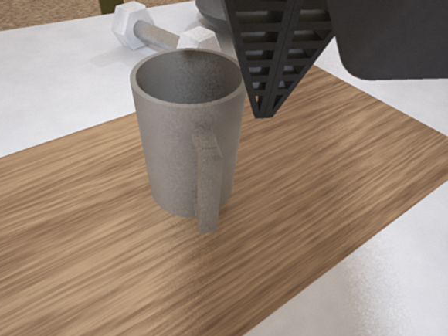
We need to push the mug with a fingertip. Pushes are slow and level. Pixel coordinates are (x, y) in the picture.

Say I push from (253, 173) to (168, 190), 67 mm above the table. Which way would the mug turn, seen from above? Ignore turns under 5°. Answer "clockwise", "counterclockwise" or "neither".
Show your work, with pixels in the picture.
In the picture, it goes mostly left.
The center of mass is at (192, 150). Projected to the push's height, it's at (191, 127).
The push's line passes below the center of mass.
Pushing left, below the center of mass, turns it clockwise.
Answer: clockwise
